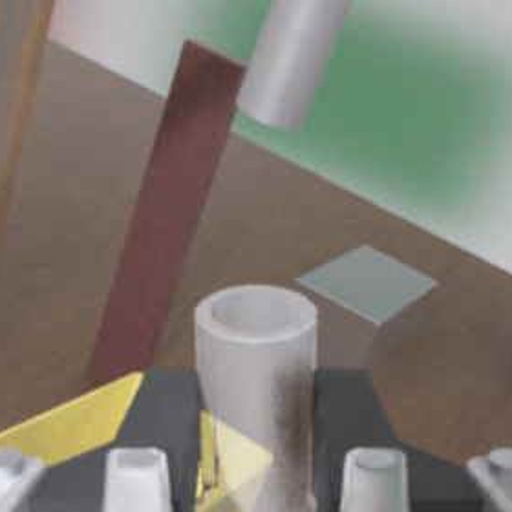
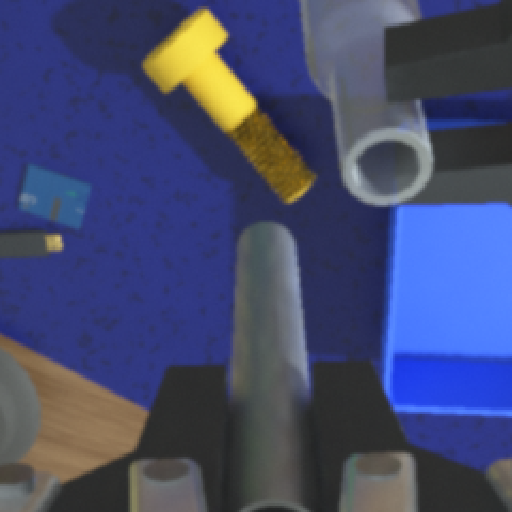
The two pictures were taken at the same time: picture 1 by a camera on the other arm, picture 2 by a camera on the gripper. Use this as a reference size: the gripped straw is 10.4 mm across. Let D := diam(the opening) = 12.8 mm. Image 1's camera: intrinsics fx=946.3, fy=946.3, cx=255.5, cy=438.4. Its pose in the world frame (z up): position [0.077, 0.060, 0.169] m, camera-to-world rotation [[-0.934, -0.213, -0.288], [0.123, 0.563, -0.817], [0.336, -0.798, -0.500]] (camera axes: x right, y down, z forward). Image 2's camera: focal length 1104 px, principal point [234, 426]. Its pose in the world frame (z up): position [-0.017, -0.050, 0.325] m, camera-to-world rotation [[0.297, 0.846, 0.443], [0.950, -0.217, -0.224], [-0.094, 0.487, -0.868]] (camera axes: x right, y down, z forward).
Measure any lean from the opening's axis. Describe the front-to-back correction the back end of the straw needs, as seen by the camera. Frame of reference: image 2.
Leaning away from the camera
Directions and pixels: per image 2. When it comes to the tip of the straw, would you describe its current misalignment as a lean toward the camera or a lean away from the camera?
Away
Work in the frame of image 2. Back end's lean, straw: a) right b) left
a
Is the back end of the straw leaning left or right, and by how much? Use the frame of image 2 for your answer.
Right, 1.5°
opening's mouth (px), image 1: [255, 310]
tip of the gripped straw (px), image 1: [268, 113]
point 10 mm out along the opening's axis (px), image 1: [255, 243]
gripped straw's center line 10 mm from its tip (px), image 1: [294, 47]
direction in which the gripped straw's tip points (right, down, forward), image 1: [-0.35, 0.75, 0.56]
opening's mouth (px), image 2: [387, 168]
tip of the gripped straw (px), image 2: [266, 249]
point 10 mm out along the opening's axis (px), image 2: [392, 200]
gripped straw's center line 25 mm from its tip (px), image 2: [267, 300]
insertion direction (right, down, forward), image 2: [-0.01, -0.74, 0.67]
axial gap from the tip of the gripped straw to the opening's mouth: 20.5 mm
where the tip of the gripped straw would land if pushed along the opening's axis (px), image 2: [262, 181]
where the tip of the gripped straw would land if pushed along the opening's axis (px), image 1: [267, 243]
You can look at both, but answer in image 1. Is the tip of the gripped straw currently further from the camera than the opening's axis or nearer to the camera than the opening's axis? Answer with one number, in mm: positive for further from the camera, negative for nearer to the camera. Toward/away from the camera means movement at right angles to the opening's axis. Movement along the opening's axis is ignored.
+23.6
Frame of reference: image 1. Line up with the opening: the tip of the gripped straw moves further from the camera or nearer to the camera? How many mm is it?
23.6 mm nearer
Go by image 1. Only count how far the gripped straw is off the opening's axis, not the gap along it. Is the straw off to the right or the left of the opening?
It's off to the right.
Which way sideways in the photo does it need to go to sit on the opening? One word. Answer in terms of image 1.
left
